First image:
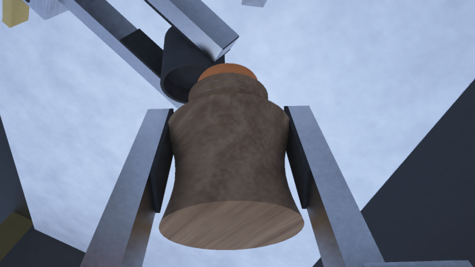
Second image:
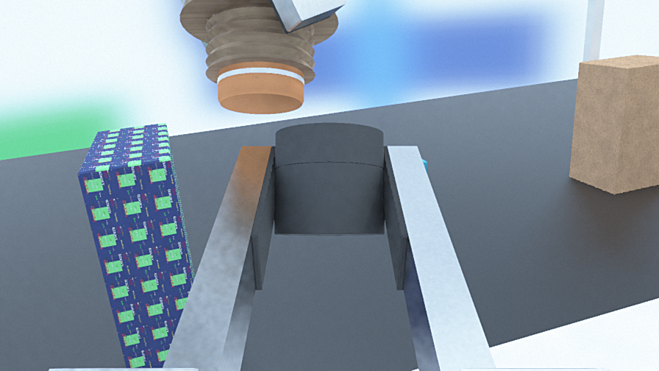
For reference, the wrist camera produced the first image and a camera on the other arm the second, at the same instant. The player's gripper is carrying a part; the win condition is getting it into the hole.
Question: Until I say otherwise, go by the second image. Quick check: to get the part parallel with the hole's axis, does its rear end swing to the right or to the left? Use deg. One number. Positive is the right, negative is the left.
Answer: 1
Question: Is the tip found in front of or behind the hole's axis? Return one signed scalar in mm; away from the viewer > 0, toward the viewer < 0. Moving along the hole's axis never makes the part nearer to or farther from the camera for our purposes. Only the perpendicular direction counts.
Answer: 7.8
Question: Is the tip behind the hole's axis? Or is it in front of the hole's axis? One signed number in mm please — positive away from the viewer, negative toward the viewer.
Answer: 7.8
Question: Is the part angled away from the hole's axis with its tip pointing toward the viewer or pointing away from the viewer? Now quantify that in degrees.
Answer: 0°
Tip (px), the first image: (227, 83)
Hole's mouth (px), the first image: (193, 85)
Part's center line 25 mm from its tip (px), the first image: (229, 142)
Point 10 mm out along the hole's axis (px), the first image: (192, 105)
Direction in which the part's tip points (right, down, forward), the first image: [-0.04, -0.84, 0.55]
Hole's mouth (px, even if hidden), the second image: (329, 135)
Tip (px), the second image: (261, 104)
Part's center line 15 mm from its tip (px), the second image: (260, 48)
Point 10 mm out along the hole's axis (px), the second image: (329, 94)
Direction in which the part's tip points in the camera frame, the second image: [0.02, 0.99, -0.10]
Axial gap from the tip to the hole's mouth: 9.3 mm
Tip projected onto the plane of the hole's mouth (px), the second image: (260, 140)
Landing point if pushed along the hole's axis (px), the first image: (227, 64)
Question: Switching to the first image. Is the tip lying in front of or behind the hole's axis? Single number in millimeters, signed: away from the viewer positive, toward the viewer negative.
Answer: -13.1
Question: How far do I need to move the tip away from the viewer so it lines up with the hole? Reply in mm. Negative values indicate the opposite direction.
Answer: 13.1
